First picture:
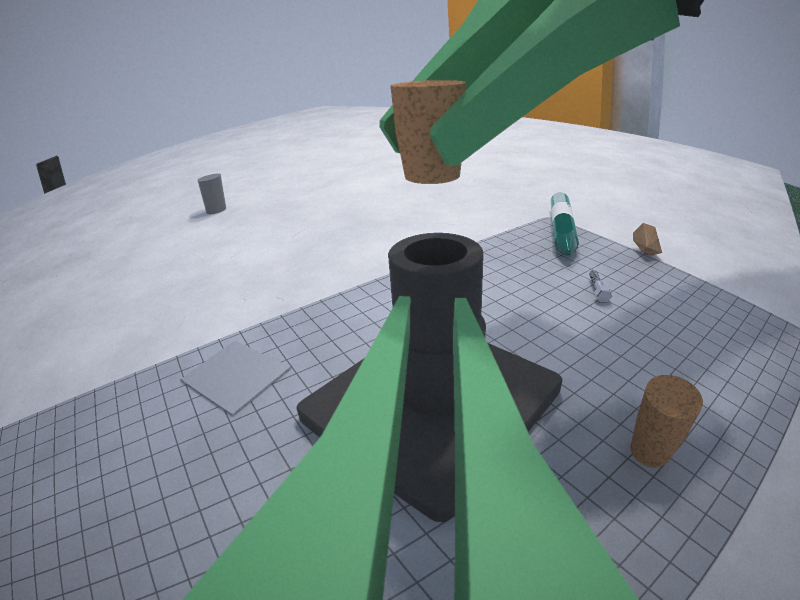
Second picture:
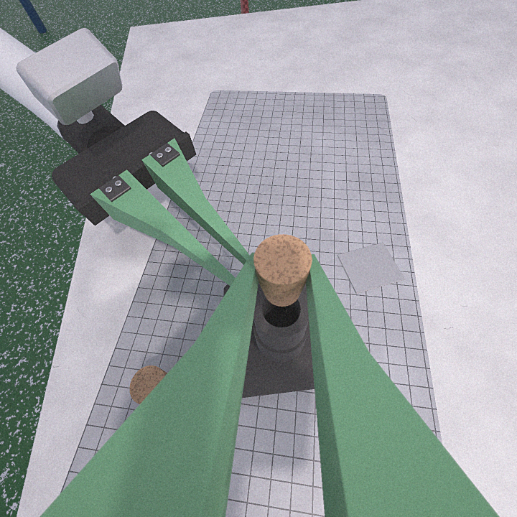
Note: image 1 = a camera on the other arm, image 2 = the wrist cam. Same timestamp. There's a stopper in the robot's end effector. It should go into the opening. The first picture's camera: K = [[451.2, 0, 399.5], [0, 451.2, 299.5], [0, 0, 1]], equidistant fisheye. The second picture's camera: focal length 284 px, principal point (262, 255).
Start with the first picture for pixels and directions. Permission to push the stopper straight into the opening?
Yes. It's lined up and straight, so guide it straight in.
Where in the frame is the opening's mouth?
(435, 250)
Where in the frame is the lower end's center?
(432, 175)
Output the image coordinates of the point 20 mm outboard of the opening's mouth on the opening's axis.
(433, 198)
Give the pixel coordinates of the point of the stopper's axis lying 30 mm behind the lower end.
(428, 88)
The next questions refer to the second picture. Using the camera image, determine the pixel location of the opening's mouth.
(281, 308)
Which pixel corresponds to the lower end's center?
(282, 289)
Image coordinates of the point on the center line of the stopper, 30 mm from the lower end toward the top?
(282, 260)
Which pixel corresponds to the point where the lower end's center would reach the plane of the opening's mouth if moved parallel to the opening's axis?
(281, 308)
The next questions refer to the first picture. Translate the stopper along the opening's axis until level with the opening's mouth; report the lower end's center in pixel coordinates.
(435, 250)
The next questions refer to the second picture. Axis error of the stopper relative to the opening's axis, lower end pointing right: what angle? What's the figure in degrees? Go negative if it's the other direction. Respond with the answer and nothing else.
0
